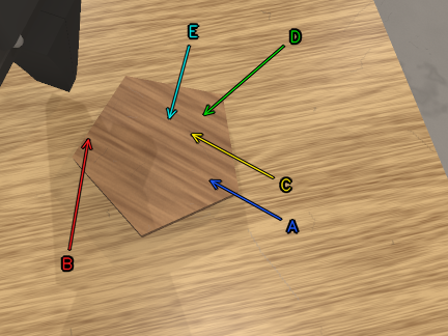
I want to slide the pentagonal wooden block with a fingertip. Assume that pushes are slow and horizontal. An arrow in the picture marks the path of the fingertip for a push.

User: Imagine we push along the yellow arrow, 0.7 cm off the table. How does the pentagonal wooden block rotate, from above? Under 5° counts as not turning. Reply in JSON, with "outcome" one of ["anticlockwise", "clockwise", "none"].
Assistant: {"outcome": "anticlockwise"}

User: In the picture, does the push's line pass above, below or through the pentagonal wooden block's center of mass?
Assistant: Above it

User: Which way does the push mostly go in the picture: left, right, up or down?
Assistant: left

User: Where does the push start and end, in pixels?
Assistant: From [273, 177] to [192, 134]
